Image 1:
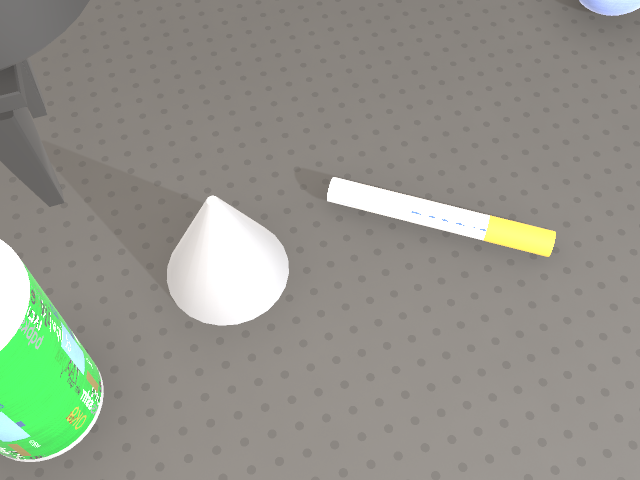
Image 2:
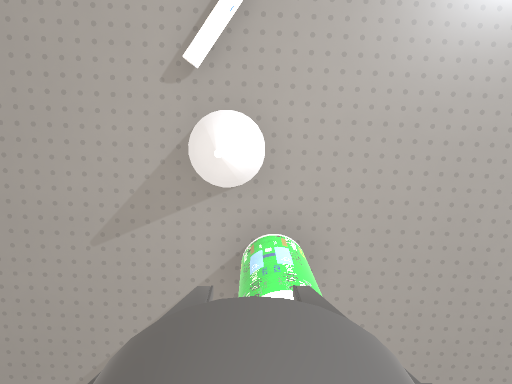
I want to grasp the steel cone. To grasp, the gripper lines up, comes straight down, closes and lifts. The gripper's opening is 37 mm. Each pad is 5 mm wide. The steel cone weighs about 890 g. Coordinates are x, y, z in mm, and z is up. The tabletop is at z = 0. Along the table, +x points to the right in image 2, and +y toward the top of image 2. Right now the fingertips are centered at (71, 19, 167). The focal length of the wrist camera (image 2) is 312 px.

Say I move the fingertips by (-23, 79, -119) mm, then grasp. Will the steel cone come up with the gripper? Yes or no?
No

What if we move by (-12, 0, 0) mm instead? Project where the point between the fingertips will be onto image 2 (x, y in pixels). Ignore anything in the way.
(226, 290)

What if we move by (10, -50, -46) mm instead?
(268, 328)
